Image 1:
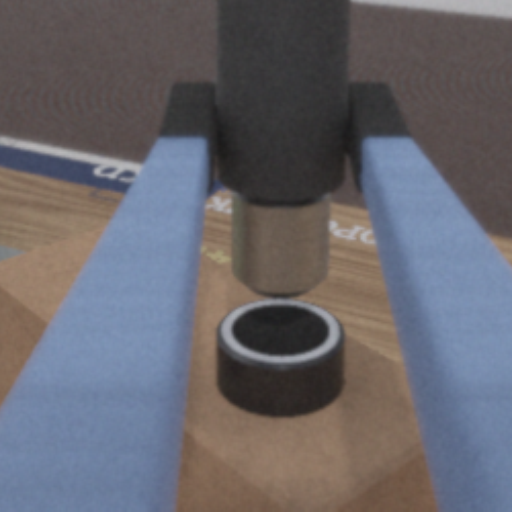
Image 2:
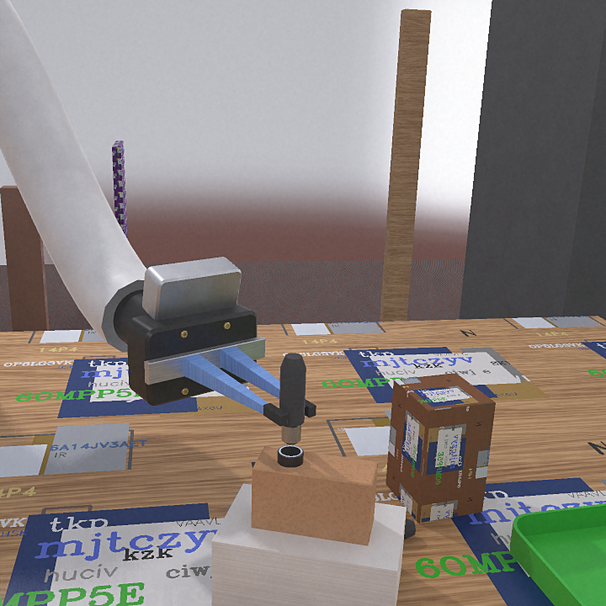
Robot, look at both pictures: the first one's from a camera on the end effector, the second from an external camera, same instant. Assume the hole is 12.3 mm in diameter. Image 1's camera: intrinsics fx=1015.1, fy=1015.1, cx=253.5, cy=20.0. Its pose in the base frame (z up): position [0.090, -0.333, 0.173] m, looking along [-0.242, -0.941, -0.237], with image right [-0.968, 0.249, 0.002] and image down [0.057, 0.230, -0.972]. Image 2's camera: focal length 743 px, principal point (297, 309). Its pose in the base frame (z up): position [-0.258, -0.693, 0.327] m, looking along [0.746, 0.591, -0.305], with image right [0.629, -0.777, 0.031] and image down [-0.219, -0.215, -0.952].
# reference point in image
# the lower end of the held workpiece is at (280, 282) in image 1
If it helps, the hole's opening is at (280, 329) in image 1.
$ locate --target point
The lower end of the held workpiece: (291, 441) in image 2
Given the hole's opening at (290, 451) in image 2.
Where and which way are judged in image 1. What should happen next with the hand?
It's lined up and straight, so push it straight in.
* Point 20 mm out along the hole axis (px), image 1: (281, 177)
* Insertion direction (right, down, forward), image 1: [0.00, 0.97, 0.24]
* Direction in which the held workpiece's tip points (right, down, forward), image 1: [0.00, 0.97, 0.24]
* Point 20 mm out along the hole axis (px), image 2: (291, 421)
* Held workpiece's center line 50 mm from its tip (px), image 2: (293, 365)
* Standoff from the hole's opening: 6.4 mm
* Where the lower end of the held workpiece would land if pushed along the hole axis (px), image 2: (290, 451)
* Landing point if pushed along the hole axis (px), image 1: (279, 329)
